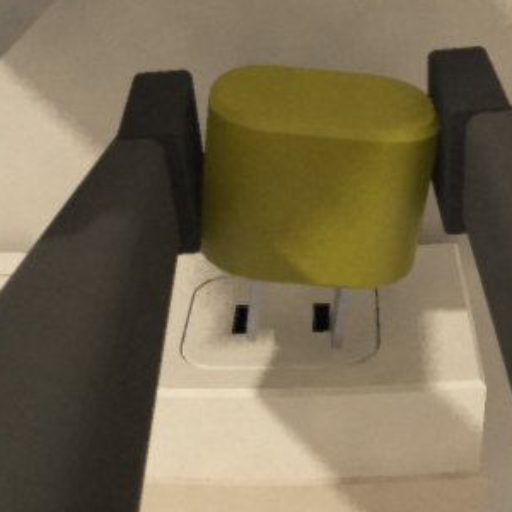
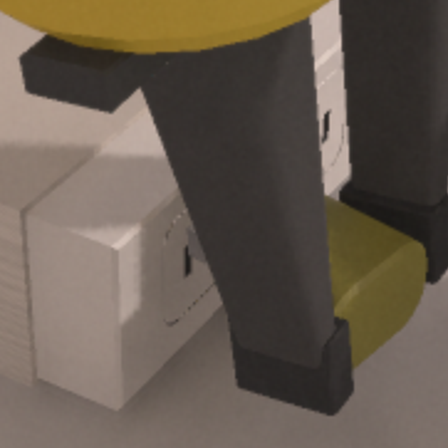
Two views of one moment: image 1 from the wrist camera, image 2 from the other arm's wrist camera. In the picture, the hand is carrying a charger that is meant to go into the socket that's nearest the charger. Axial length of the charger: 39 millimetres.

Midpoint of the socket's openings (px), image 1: (281, 318)
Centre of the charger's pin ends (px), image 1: (293, 333)
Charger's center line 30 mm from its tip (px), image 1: (317, 160)
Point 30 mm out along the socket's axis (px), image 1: (266, 152)
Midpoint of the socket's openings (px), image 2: (205, 243)
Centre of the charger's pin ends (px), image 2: (211, 222)
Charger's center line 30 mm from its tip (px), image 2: (337, 290)
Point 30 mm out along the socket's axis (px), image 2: (343, 295)
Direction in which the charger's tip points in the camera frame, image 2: [-0.78, -0.46, 0.43]
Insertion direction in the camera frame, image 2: [-0.87, -0.36, 0.32]
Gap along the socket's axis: 3 mm
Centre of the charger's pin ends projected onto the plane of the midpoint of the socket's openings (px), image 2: (199, 218)
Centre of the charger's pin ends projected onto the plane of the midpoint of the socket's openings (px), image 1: (294, 346)

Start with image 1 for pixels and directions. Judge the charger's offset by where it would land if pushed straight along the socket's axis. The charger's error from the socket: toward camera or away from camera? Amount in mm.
Toward camera, 8 mm.

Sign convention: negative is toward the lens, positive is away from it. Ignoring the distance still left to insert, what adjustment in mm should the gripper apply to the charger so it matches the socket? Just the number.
8

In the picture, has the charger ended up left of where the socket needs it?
No

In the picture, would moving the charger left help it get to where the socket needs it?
Yes
